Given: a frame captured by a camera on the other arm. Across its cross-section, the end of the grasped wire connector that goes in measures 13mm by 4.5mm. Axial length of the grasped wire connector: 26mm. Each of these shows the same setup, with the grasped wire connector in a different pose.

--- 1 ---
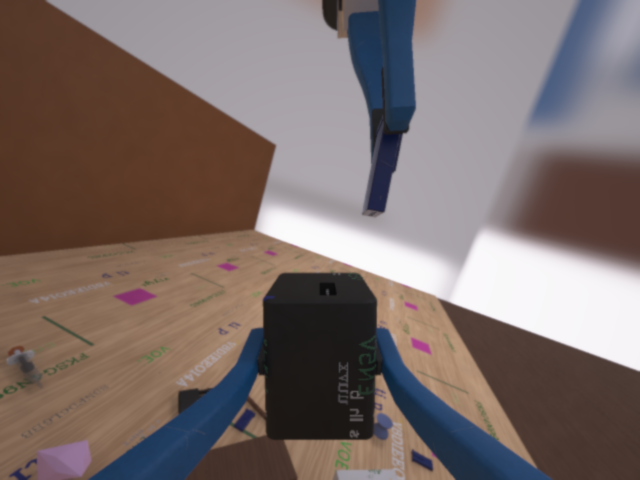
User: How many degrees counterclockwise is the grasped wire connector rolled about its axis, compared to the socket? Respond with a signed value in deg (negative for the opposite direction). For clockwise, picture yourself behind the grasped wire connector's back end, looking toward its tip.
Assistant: -3.5
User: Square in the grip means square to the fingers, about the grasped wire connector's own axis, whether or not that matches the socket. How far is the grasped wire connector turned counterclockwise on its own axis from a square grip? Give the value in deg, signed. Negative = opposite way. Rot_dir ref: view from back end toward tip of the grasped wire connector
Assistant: 1.8
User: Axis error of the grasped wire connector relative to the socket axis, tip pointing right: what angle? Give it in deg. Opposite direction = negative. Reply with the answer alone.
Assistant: -10.3
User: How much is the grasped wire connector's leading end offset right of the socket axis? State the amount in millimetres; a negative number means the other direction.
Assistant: 12.6
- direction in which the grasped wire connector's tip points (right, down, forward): [-0.19, 0.98, 0.00]

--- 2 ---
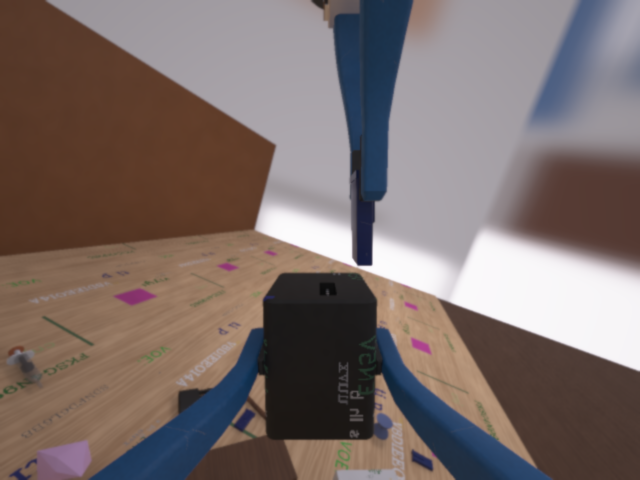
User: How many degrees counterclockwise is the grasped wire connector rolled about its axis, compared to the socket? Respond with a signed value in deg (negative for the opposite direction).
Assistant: 0.0
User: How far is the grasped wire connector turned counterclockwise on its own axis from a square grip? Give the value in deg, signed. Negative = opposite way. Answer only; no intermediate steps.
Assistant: 0.0
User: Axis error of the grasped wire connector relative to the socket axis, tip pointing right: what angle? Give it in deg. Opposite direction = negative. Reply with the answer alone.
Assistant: 1.3
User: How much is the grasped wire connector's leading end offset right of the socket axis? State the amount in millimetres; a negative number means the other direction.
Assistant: 10.2
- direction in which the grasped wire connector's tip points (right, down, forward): [0.02, 0.99, 0.10]

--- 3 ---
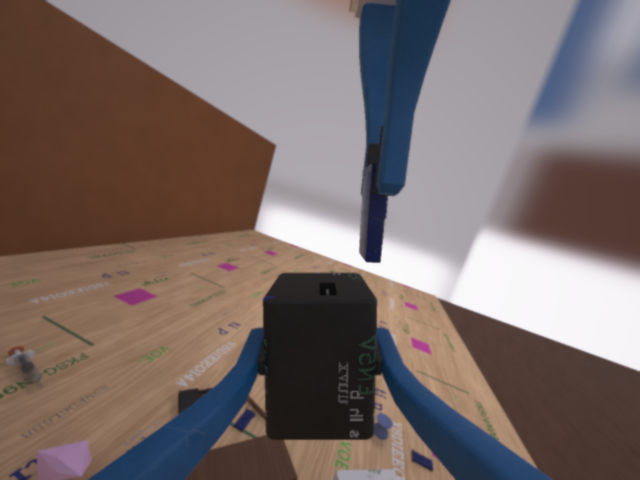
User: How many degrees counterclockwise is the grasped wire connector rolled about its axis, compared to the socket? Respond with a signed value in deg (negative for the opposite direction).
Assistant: 0.0
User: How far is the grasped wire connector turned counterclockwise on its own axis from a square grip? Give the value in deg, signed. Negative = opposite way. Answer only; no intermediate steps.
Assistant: 0.1
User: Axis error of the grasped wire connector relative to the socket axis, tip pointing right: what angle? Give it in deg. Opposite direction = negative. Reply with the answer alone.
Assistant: -2.9
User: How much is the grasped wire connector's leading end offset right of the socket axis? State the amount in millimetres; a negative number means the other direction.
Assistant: 12.3
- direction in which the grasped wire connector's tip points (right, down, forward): [-0.04, 0.99, 0.15]

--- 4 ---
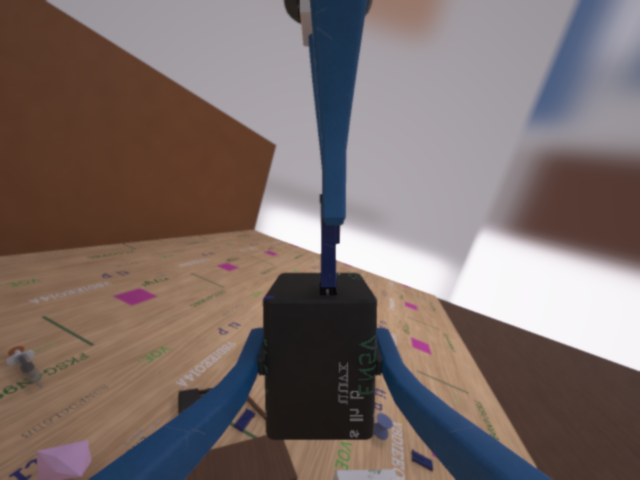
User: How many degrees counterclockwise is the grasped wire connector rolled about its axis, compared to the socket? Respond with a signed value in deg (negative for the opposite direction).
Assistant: 0.0
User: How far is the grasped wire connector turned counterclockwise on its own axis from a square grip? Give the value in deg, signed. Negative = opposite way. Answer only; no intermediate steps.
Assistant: 0.0
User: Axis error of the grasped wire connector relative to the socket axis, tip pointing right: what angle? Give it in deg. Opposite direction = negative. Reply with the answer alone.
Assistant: 0.0
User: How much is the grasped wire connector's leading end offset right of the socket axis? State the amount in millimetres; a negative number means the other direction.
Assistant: 0.0
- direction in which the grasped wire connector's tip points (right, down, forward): [0.00, 0.99, 0.10]
